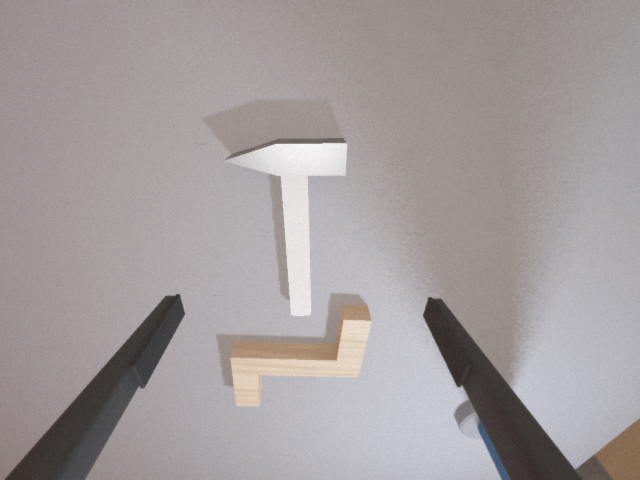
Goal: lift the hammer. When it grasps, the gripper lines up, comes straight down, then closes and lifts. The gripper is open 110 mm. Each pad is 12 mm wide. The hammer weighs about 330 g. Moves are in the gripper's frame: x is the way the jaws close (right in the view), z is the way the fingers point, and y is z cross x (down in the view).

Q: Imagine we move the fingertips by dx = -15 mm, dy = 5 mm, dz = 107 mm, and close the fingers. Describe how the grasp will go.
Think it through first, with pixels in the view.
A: Open fingertips: (220, 214) and (357, 218)
Their height above the table: 27 mm
Way in: clear.
Between the pads: nothing. They close 10 mm short of it.
Answer: The fingers miss it, and close on air.

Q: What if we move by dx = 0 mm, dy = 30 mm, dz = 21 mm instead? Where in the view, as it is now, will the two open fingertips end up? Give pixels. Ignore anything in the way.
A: (209, 317) and (400, 318)

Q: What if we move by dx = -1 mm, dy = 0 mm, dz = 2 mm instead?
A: (182, 300) and (421, 302)

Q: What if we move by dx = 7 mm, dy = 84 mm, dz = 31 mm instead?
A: (236, 363) and (392, 363)
